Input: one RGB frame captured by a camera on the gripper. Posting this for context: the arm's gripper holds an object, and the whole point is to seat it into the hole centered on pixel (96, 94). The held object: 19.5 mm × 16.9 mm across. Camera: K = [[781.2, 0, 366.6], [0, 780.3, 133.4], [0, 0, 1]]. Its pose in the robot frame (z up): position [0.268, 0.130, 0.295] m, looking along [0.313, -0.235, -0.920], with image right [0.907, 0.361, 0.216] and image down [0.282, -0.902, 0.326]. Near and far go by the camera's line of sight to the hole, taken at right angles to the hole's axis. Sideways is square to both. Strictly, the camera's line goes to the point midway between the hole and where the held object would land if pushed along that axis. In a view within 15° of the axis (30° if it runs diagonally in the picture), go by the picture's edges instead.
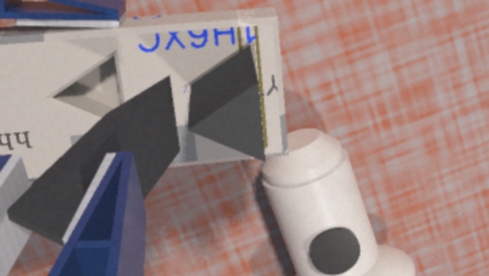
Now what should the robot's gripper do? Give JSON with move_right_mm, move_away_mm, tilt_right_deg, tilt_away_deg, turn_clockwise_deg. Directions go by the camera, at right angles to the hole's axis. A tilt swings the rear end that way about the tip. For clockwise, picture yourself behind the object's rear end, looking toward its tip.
{"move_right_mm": -14.0, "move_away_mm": 7.8, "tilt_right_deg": 13, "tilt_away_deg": -10, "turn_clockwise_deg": 0}
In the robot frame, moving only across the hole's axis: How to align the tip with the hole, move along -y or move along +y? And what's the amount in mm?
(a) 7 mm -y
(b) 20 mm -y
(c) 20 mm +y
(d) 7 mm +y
a
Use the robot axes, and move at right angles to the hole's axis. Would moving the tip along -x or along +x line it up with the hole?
-x
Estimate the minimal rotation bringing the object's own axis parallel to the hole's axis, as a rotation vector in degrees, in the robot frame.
[-10, 13, 0]
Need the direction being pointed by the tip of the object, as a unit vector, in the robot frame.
[0.25, 0.18, -0.95]
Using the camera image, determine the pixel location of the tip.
(152, 113)
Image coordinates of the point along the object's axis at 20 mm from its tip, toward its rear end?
(120, 148)
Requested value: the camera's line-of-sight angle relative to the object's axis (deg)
30
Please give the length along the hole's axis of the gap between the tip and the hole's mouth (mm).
25
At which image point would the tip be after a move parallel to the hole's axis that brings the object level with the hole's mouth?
(158, 85)
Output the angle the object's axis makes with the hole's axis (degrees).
17
